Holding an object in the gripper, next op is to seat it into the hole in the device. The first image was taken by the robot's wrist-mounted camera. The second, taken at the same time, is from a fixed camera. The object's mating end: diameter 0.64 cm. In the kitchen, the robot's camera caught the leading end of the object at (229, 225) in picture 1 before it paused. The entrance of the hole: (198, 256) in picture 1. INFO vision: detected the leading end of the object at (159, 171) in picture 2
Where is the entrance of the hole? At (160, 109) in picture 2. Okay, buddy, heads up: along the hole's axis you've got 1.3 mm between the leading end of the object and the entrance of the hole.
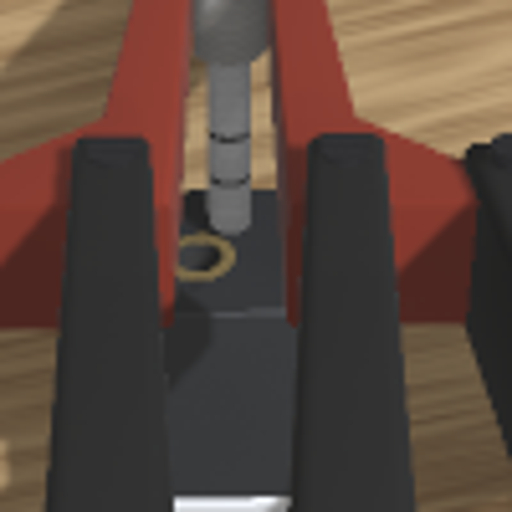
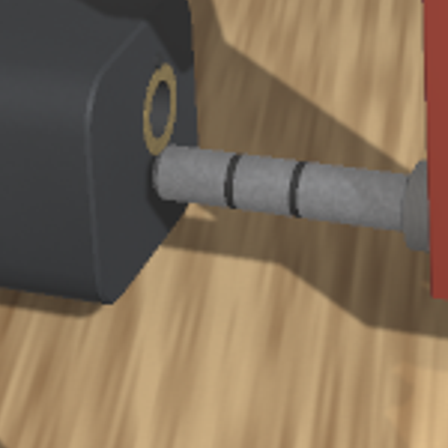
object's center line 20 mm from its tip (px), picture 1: (229, 110)
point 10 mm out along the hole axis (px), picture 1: (197, 199)
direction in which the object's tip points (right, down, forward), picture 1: [-0.01, 0.92, 0.39]
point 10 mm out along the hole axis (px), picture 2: (242, 119)
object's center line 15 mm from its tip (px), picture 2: (284, 187)
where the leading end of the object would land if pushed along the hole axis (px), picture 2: (149, 169)
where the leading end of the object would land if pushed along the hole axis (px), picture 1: (230, 232)
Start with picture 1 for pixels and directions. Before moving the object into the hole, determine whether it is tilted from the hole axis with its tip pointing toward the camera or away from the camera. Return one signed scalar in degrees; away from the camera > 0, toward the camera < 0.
0
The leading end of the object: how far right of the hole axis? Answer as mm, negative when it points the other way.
5
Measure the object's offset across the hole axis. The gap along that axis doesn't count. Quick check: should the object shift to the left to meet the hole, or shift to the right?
It should shift to the left.
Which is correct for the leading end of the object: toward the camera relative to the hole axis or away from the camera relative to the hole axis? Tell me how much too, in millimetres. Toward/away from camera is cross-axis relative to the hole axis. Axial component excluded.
6 mm away
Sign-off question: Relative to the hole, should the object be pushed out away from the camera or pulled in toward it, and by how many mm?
In toward the camera, 6 mm
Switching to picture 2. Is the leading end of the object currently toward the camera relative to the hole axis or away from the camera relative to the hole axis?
toward
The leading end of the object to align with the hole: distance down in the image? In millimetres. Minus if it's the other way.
-7
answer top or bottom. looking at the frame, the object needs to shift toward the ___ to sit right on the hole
top
